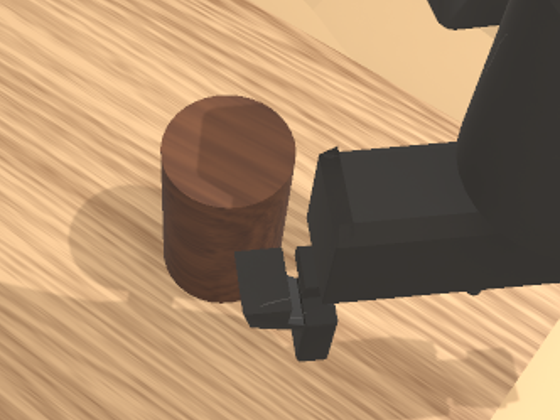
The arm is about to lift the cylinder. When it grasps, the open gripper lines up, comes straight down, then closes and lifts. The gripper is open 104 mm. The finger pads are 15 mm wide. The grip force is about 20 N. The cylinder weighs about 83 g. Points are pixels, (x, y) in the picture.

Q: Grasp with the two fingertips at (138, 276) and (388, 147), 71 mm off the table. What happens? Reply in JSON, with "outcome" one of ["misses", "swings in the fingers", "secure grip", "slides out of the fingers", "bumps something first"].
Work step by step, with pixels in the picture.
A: Way in: clear.
The fingers overlap it by 5 mm from their tips.
They meet a corner or a slope.
That's too steep for friction to hold.
Answer: {"outcome": "slides out of the fingers"}
